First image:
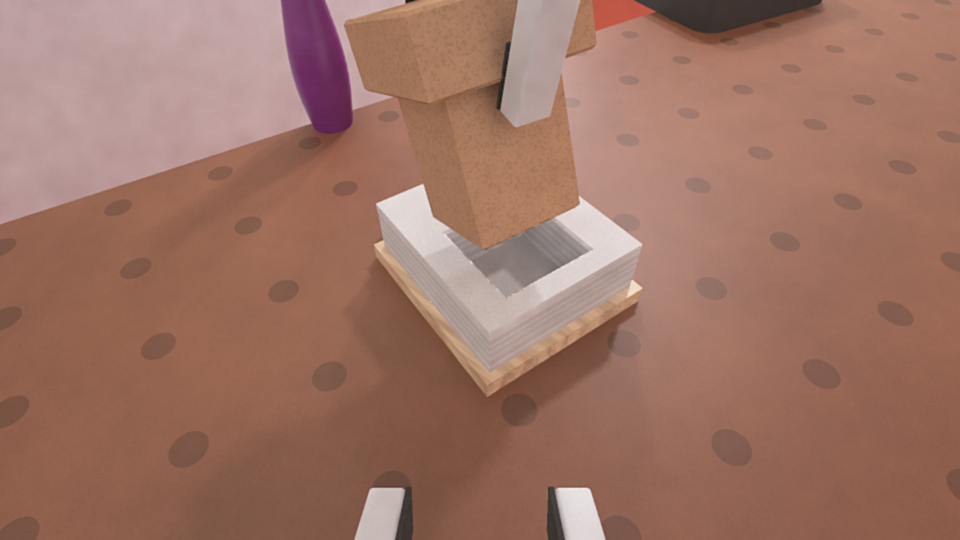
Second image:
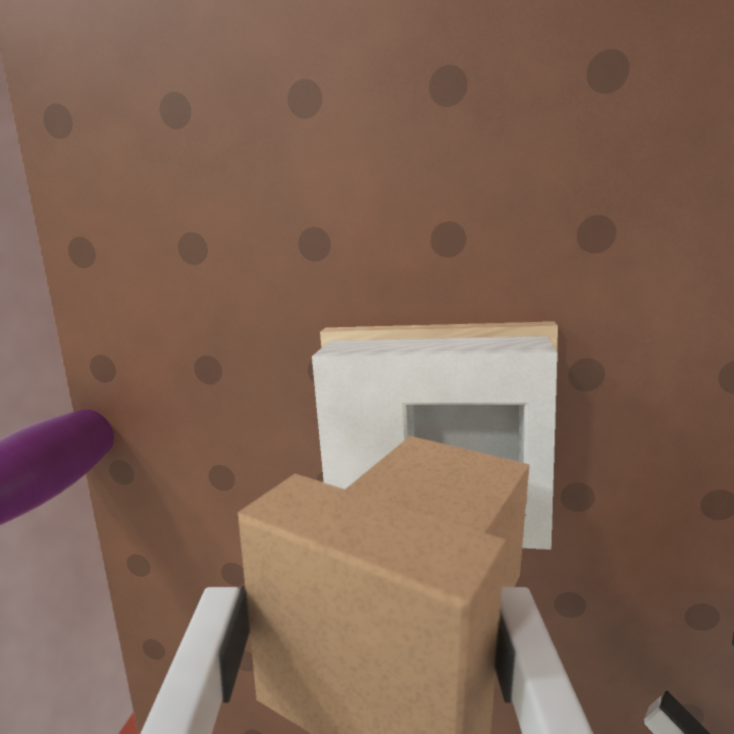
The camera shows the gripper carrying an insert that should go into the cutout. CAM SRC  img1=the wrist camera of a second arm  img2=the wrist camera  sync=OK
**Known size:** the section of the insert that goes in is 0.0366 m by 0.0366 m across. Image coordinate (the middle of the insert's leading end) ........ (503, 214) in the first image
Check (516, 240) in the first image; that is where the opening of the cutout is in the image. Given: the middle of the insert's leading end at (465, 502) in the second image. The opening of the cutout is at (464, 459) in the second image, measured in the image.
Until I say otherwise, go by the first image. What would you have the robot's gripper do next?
Swing the insert's back end 13° to the right and 16° nearer to the camera, pivoting on its tip. Turn it 4° anticlockwise, as seen from its back end. Move the insert 0.005 m to the right and 0.004 m further from the camera. Then push it straight in.

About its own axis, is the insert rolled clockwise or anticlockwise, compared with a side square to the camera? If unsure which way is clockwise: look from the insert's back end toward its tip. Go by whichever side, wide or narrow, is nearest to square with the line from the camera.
Anticlockwise

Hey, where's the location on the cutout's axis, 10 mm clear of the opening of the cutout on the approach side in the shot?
(517, 220)

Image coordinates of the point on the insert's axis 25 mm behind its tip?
(487, 142)

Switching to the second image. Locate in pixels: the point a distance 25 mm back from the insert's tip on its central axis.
(430, 547)

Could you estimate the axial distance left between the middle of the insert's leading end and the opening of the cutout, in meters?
0.016

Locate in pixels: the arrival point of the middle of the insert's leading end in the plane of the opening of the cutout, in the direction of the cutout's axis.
(465, 477)

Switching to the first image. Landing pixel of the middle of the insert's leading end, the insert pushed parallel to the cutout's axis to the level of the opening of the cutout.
(502, 248)

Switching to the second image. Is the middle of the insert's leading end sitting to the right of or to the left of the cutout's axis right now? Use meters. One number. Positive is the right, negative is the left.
0.000

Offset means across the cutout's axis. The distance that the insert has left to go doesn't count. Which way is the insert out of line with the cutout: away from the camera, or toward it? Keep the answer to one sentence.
It is out of line away from the camera.

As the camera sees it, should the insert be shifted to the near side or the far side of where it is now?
the near side
